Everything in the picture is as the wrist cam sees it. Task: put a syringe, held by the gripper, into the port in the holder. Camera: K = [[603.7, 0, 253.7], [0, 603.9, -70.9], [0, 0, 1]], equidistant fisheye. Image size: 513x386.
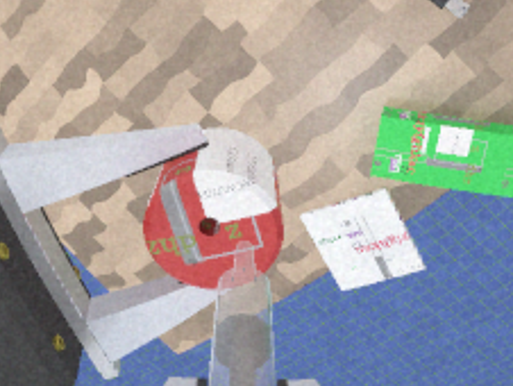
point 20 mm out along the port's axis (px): (204, 263)
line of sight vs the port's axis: 28°
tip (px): (244, 247)
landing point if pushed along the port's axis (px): (244, 226)
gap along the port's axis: 12.3 mm
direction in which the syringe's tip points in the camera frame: [-0.01, 0.00, 1.00]

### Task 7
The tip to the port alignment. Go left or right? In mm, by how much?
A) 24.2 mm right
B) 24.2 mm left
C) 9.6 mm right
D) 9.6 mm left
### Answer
D
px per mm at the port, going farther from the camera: 3.1

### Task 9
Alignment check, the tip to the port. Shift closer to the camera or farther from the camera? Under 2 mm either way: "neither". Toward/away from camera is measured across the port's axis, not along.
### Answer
neither
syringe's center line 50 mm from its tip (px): (242, 375)
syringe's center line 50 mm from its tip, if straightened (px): (242, 375)
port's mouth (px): (209, 226)
